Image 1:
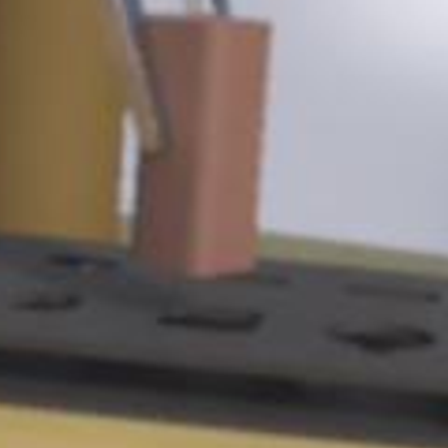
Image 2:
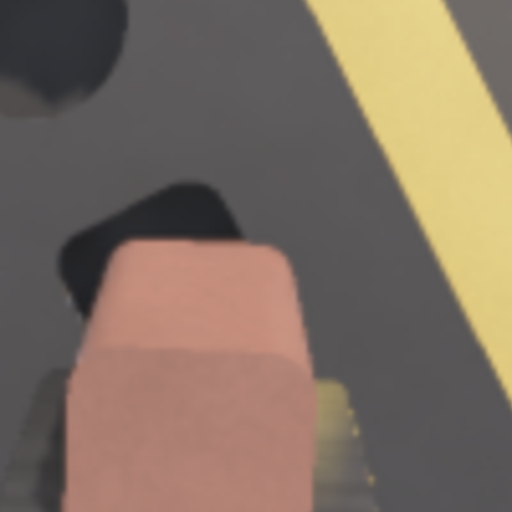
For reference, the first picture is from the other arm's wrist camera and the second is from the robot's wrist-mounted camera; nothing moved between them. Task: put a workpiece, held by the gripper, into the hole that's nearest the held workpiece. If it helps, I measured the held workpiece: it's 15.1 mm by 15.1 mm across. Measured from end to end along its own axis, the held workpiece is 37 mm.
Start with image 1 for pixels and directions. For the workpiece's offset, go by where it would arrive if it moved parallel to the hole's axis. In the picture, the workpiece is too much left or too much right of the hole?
Too much left
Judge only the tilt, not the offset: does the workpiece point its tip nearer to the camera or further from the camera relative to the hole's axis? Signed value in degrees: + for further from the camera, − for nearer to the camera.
-1
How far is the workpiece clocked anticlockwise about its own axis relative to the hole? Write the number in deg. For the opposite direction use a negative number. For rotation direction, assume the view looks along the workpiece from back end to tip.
-30
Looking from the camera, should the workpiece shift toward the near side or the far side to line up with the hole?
Far side
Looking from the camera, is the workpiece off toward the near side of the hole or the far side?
Near side
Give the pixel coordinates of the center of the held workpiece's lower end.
[192, 263]
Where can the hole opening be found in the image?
[208, 317]
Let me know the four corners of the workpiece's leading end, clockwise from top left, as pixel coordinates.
[121, 260], [184, 249], [262, 265], [199, 277]
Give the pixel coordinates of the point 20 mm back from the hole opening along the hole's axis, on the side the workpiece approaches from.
[218, 187]
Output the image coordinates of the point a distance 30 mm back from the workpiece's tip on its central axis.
[205, 63]
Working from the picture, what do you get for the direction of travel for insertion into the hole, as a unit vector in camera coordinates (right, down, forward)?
[-0.10, 0.97, 0.23]
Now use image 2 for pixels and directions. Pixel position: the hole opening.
[167, 290]
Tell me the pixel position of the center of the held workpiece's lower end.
[197, 333]
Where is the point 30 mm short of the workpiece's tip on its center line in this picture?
[191, 437]
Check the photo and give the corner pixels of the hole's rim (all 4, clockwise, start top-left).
[41, 250], [207, 166], [292, 329], [128, 411]
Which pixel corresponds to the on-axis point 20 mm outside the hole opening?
[160, 341]
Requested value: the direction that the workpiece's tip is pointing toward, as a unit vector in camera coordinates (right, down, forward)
[-0.03, -0.08, 1.00]
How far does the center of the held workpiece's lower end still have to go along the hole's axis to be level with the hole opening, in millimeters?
8.4 mm
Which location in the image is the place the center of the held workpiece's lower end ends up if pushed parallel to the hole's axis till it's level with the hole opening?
[198, 312]
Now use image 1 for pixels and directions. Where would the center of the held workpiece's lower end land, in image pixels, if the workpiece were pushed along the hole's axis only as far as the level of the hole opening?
[188, 317]
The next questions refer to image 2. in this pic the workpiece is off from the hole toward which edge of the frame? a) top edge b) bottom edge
b
